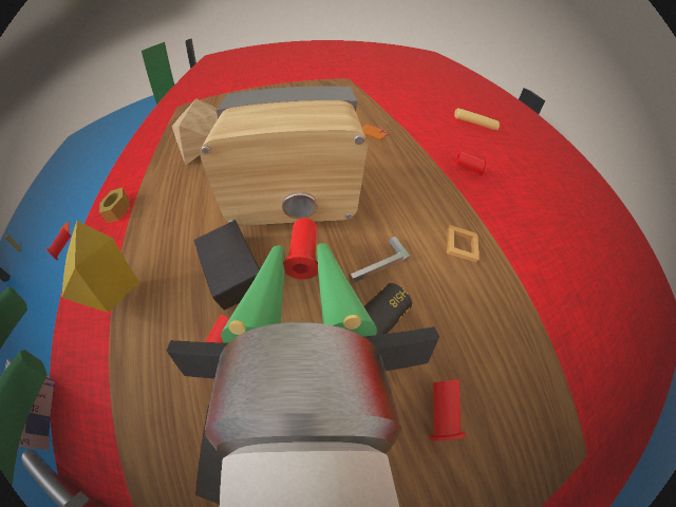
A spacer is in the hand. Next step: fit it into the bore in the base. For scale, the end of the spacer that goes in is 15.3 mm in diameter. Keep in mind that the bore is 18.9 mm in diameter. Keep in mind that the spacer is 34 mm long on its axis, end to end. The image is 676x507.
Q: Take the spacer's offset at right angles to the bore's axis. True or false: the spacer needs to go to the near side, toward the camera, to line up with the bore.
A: True
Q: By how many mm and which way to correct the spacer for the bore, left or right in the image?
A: 3.4 mm left
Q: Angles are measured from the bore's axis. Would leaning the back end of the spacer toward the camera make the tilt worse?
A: Yes
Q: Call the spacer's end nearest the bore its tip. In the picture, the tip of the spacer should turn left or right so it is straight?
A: left
